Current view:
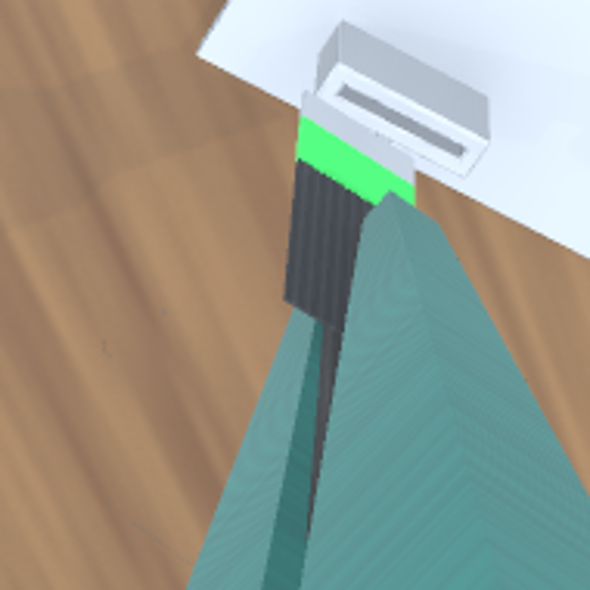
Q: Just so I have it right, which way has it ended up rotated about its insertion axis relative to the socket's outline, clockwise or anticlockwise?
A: Clockwise
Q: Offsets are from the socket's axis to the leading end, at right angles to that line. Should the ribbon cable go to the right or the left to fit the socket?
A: It should go to the right.
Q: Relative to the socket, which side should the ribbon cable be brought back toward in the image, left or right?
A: Right
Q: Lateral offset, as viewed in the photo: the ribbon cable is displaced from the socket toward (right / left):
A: Left
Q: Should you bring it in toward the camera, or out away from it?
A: Out away from it
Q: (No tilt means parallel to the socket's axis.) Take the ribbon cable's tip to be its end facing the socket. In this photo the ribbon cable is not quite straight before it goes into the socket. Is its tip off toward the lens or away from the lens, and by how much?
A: Toward the lens, 4.9°
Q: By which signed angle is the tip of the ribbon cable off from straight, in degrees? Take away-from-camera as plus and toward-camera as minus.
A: -4.9°
